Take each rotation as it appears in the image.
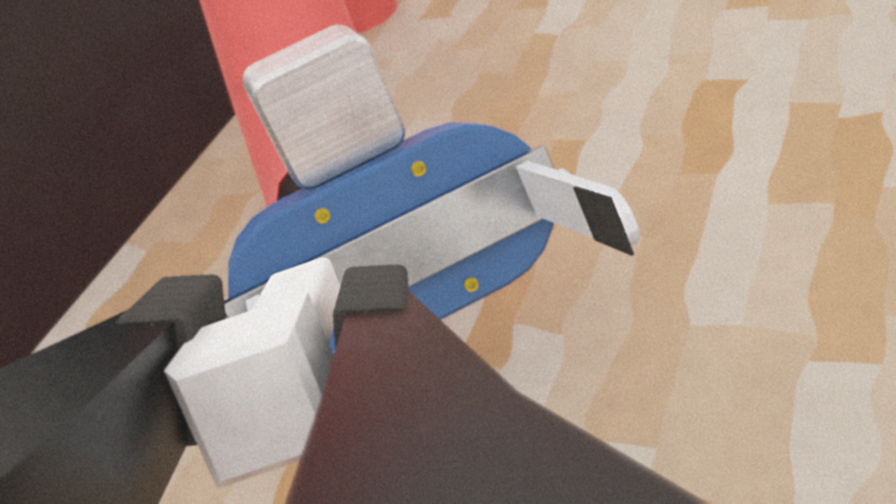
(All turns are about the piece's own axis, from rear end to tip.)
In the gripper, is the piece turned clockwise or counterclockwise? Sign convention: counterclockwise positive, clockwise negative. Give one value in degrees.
+16
